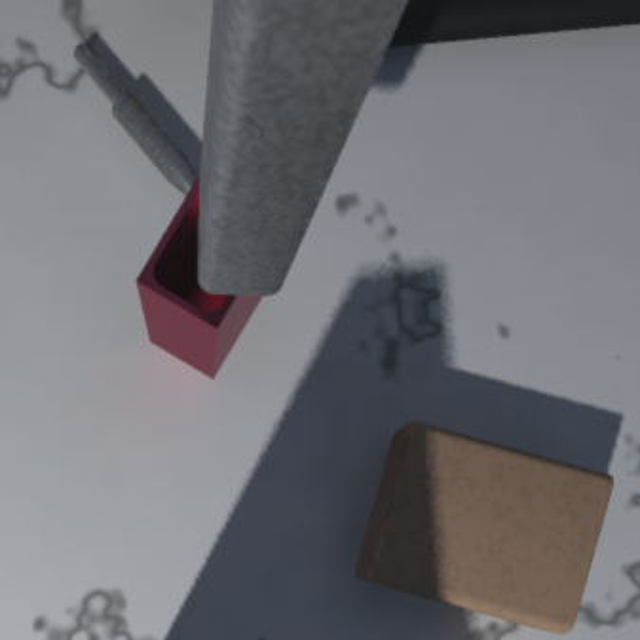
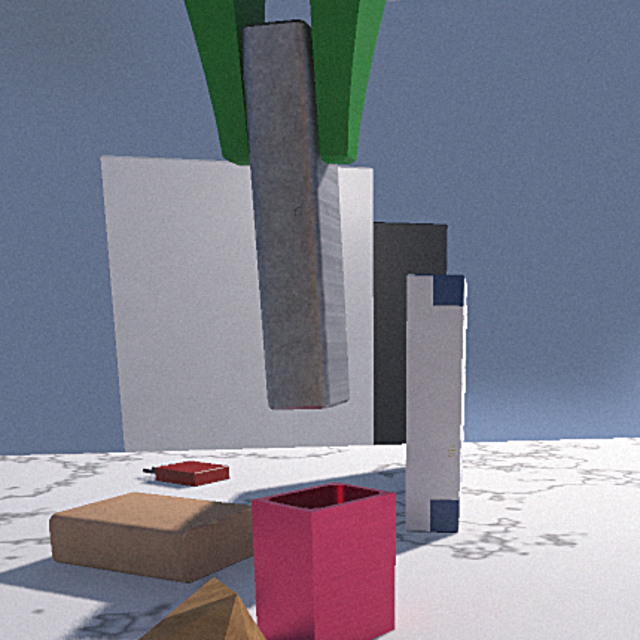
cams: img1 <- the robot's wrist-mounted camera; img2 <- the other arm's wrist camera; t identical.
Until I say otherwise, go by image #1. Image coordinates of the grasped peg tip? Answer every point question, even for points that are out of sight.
(241, 230)
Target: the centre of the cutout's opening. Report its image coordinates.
(210, 247)
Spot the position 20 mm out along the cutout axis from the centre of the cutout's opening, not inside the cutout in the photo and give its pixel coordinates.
(213, 185)
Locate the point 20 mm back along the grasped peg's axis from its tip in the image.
(258, 154)
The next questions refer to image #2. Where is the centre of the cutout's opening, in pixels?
(325, 496)
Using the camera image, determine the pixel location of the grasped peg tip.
(310, 405)
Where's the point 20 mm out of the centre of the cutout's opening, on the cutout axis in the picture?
(323, 408)
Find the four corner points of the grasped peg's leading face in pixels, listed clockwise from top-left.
(269, 410), (297, 402), (348, 401), (326, 408)
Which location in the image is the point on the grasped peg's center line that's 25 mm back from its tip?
(303, 294)
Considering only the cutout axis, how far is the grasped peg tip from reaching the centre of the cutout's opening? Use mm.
20 mm
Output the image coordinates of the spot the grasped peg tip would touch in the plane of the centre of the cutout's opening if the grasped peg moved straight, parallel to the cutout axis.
(312, 488)
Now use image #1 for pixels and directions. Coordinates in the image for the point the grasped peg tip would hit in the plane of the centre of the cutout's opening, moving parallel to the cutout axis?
(234, 283)
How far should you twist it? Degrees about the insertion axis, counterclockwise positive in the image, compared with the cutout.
-30
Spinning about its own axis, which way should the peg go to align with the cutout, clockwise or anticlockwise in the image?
It should go clockwise.
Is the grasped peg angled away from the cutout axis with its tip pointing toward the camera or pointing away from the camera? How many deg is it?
Away, 2°
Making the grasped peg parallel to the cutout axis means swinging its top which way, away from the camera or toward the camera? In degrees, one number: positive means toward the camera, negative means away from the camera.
-2
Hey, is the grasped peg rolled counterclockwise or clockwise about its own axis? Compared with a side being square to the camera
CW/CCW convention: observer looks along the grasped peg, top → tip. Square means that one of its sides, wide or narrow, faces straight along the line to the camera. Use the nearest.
Counterclockwise
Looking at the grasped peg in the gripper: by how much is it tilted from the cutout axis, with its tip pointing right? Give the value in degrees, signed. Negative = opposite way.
-3
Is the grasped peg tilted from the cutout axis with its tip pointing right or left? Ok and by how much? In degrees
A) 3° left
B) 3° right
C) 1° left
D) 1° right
A
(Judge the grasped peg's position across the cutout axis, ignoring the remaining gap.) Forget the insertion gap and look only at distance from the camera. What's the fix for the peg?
Move it away from the camera.
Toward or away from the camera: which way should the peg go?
Away from the camera
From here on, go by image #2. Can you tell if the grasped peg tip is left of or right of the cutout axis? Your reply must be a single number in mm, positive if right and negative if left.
-3
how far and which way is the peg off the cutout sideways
3 mm left
